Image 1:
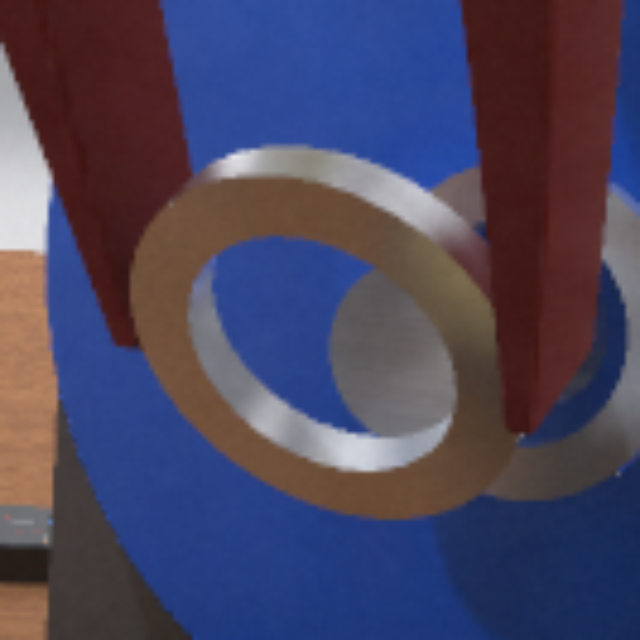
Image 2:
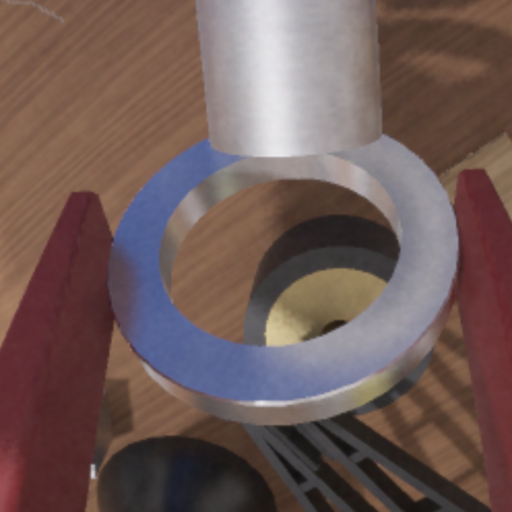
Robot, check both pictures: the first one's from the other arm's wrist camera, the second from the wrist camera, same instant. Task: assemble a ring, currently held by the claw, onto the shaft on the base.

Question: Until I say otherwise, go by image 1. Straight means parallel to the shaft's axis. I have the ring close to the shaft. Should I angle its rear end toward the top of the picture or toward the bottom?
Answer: Top
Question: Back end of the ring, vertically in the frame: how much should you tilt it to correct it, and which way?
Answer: 31°, up
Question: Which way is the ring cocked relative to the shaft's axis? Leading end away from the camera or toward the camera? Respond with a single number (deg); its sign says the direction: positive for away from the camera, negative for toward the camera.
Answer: -6
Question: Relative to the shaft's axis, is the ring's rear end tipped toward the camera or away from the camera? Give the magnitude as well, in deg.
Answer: Away, 6 degrees
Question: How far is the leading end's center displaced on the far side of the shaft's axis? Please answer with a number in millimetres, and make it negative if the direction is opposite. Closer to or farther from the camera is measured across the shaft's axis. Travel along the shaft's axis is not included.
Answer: +1.7
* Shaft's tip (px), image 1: (411, 353)
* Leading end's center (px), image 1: (340, 327)
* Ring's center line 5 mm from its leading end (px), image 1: (320, 356)
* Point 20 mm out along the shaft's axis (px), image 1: (320, 372)
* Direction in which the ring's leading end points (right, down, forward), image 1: [0.50, -0.60, 0.62]
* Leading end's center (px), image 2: (277, 238)
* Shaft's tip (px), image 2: (296, 136)
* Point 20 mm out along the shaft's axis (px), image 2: (305, 289)
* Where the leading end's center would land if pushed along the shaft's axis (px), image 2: (270, 143)
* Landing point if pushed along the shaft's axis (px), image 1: (391, 319)
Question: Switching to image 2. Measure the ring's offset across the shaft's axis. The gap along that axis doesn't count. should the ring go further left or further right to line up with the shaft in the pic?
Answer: further right
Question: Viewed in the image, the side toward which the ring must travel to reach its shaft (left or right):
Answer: Right
